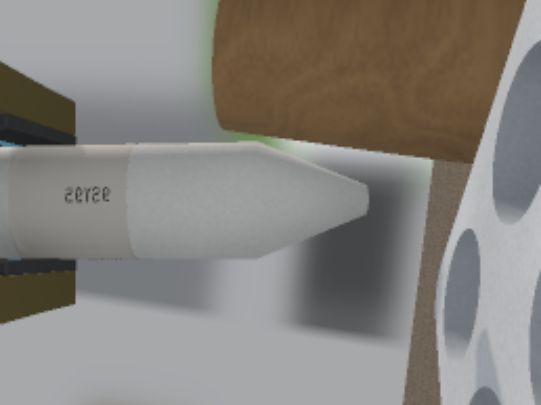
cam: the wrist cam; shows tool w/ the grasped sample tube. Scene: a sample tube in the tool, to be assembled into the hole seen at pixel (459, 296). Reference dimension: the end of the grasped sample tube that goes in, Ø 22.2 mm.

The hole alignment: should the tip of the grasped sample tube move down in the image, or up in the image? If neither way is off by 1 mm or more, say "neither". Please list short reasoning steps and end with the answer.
Leading end at [365, 199], hole at [459, 296]
Gap along the axis ≈ 18.2 mm
Pushed straight in, it lands at [472, 209]
Its miss has a component of 88.1 px up in the image
Scale that way ≈ 5.6 px/mm
Offset = 88.1 / 5.6 = 15.7 mm
Final answer: down
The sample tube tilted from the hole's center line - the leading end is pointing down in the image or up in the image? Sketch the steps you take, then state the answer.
Leading end at [365, 199]
50 mm back along its center line: [103, 202]
If it were straight, that would be at [118, 179]
The difference has a component of 26.7 px down in the image
At about 4.89 px/mm, that's 26.7 / 4.89 = 5.5 mm
Its tail end leans asin(5.5 / 50) = 6° that way, so its leading end points up in the image
Final answer: up
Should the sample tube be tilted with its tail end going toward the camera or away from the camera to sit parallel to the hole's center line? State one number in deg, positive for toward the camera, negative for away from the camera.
-10
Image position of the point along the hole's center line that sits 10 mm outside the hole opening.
[400, 288]
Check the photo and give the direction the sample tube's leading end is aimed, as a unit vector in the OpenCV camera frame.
[0.99, 0.00, -0.11]
